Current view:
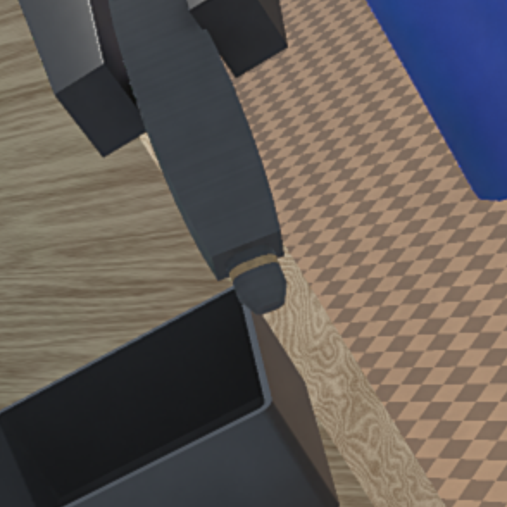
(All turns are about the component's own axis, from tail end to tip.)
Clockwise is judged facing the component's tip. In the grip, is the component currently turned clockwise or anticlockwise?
Clockwise
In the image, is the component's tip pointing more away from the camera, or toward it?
Toward
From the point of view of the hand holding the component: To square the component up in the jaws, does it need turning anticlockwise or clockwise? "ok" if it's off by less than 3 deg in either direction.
Clockwise
